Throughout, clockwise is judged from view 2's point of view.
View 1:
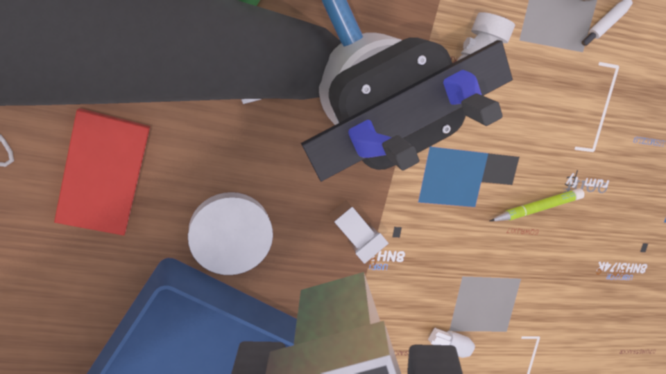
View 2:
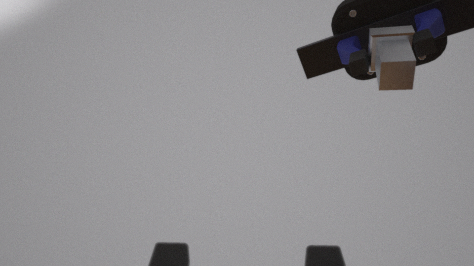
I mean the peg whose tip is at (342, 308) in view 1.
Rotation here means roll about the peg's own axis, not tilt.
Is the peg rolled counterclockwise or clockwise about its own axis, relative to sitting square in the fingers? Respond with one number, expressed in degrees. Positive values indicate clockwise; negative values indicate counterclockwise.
18

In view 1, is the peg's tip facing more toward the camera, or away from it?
Away
